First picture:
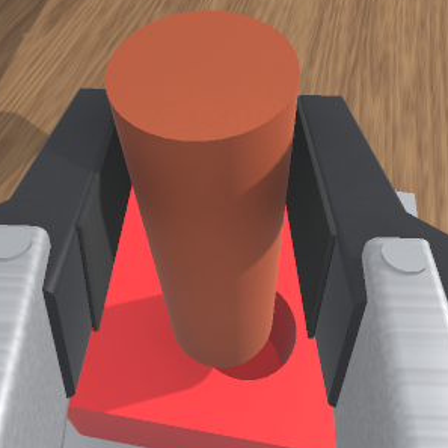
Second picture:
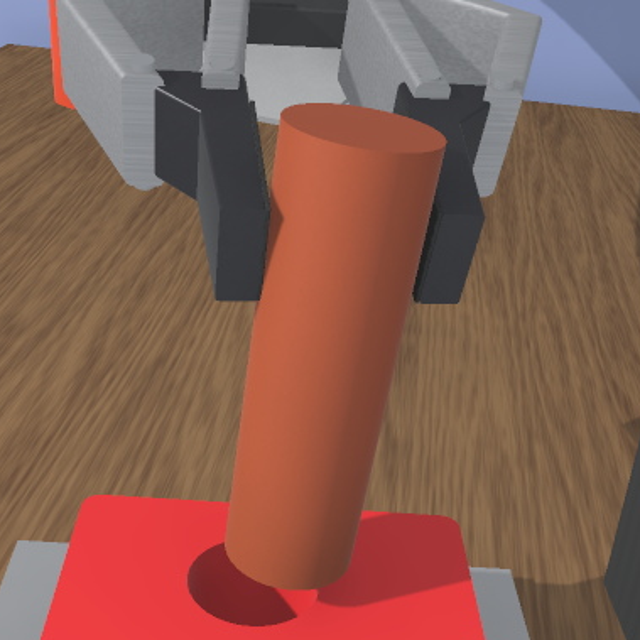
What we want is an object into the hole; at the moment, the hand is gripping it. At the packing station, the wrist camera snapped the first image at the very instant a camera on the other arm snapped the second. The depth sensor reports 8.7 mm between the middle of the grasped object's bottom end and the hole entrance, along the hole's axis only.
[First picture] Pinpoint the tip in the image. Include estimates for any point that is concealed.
(221, 315)

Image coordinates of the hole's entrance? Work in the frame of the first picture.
(245, 326)

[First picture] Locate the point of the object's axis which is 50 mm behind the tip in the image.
(213, 219)

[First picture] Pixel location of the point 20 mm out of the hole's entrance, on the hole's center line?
(250, 297)

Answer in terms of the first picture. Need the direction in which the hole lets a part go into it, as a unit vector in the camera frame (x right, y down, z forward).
[-0.01, 0.66, 0.75]

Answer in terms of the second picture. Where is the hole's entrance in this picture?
(253, 580)

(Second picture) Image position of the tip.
(288, 548)

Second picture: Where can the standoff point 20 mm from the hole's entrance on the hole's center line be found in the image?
(258, 509)

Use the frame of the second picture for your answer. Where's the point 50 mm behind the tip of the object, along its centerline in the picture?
(324, 345)

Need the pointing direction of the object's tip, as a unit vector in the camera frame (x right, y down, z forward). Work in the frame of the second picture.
[-0.14, 0.81, 0.57]

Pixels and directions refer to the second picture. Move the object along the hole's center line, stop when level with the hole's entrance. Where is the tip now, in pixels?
(285, 577)

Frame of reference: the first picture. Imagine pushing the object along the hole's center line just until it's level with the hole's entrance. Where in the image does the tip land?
(220, 326)

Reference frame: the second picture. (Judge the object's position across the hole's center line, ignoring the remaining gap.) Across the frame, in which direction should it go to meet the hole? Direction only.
left

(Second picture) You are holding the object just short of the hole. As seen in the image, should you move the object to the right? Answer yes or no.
No

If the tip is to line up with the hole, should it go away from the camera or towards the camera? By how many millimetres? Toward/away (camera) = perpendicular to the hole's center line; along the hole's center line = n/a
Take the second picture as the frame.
Towards, 1.6 mm

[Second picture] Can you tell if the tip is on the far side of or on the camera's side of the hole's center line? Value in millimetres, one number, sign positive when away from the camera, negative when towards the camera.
1.6

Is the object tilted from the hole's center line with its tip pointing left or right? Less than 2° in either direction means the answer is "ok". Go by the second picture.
Left

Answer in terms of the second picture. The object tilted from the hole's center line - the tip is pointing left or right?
Left

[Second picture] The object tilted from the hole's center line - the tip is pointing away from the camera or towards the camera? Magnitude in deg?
Towards, 1.0°

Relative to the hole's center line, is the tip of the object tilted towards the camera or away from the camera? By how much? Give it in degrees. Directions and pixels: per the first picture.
Away, 0.9°
